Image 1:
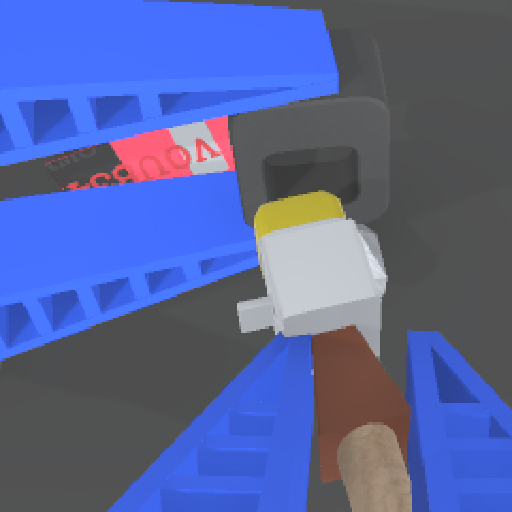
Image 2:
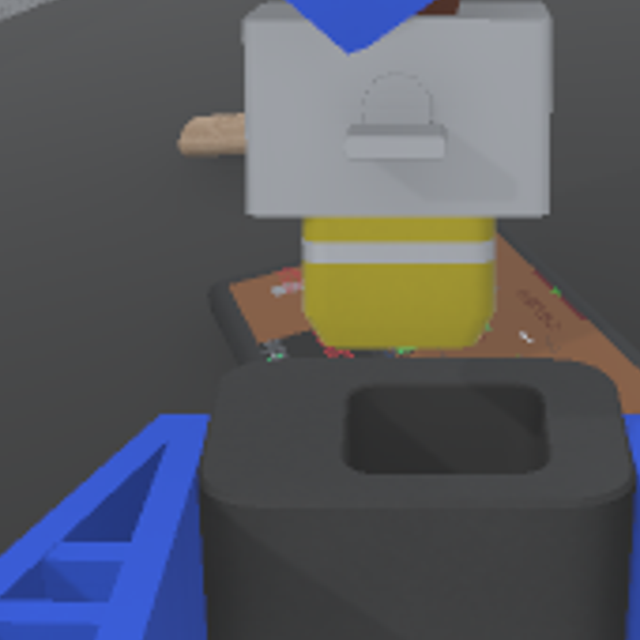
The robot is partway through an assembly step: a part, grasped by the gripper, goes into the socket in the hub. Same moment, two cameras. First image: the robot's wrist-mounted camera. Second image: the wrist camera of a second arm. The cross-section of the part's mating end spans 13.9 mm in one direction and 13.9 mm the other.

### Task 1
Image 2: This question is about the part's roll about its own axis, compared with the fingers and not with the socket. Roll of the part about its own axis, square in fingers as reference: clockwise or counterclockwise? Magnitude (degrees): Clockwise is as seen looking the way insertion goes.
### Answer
0°

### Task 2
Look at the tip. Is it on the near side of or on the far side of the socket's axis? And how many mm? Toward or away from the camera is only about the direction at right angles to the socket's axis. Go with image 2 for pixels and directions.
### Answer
near side, 3.5 mm

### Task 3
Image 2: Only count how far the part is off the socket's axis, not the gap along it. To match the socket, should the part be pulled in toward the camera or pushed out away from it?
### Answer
Pushed out

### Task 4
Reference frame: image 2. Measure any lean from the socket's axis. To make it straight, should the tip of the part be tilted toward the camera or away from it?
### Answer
The tip should be tilted 9° away from the camera.

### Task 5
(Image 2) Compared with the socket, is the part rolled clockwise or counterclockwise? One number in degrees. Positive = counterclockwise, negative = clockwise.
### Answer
-1

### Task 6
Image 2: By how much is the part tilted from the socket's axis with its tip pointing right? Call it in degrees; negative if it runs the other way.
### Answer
0

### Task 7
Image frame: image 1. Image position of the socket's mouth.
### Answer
(311, 180)

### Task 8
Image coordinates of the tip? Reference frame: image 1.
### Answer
(294, 218)

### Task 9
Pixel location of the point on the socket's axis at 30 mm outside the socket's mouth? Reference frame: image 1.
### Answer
(330, 334)

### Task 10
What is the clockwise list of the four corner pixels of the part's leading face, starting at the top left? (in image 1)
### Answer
(257, 204), (328, 188), (330, 231), (262, 246)

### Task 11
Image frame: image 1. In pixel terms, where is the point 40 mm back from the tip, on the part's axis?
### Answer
(363, 439)

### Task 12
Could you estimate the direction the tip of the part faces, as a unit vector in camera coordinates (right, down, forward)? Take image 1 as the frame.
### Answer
[-0.28, -0.80, 0.52]

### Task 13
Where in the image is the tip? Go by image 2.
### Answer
(401, 327)

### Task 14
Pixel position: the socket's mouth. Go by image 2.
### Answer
(445, 426)

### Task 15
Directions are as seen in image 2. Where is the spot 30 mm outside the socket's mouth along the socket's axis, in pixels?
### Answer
(447, 61)

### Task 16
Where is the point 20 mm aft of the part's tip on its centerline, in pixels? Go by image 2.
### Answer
(399, 64)

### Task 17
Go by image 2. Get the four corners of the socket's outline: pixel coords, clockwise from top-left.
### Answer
(349, 383), (538, 383), (551, 472), (342, 473)

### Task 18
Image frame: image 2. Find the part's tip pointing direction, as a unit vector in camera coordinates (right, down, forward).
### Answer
[0.00, 0.97, 0.24]

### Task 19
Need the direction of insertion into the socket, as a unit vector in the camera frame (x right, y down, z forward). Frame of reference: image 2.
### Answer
[0.00, 0.92, 0.39]

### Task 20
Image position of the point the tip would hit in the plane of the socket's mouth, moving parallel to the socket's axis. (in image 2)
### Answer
(401, 446)

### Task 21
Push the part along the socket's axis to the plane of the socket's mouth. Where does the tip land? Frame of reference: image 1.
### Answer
(289, 169)
